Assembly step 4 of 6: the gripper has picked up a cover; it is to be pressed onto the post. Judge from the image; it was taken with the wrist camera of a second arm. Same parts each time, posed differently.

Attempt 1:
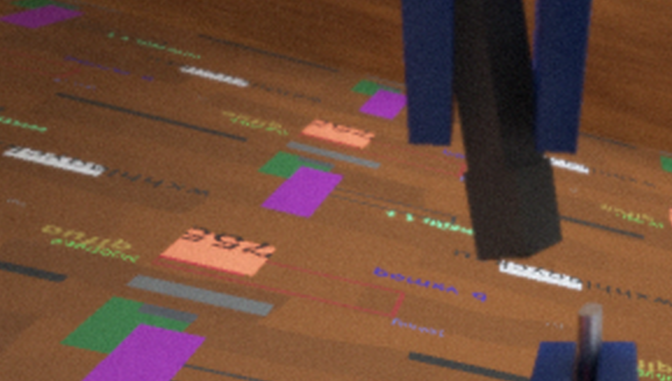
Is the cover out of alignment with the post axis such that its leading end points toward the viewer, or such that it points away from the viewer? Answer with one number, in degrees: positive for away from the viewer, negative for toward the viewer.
-5

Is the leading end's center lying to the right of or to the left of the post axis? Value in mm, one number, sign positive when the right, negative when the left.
-9.8
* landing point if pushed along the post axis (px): (521, 303)

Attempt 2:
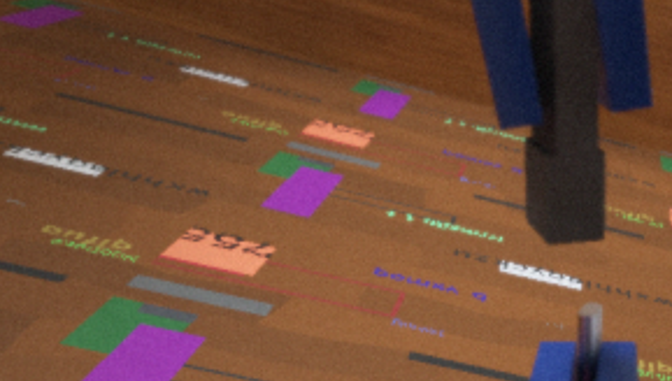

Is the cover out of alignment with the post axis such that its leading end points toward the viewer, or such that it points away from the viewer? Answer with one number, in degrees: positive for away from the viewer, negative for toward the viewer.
2

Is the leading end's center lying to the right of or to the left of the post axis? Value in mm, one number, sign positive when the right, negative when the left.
-3.7
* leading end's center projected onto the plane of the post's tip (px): (564, 308)

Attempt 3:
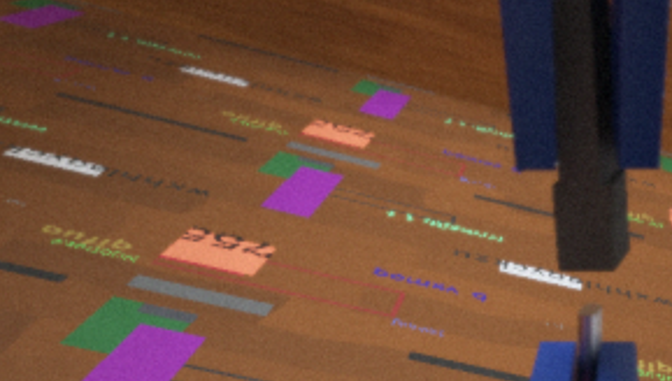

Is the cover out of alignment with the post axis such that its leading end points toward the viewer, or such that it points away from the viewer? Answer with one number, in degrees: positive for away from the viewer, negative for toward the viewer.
-1

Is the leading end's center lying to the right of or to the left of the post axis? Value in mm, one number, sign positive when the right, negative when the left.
0.6
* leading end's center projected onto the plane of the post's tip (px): (594, 303)

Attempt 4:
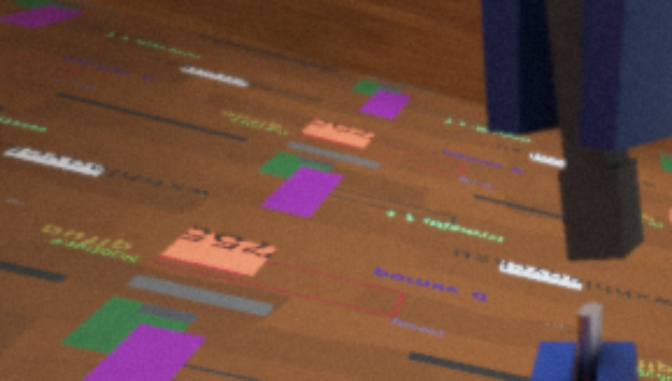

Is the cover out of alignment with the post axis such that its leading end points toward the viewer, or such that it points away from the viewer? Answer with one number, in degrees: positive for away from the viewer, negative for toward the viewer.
-5

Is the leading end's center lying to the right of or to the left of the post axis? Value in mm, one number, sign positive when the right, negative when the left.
2.1
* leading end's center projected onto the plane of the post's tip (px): (605, 312)

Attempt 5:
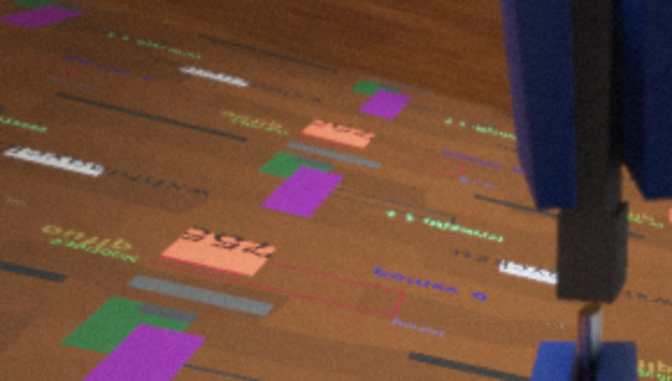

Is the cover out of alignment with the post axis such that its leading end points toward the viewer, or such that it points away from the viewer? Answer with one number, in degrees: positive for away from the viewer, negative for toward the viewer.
0

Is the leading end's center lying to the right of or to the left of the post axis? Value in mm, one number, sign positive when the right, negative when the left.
0.3
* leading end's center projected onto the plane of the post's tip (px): (592, 306)

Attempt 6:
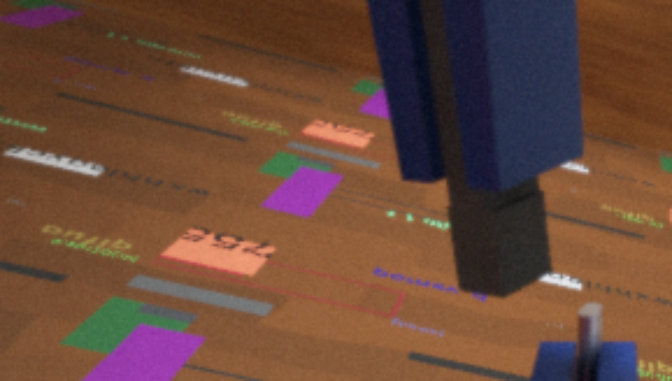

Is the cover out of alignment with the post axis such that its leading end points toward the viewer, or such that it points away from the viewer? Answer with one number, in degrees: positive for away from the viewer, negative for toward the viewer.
2

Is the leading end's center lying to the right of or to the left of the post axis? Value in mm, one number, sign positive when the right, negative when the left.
-11.8
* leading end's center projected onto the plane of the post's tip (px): (506, 308)
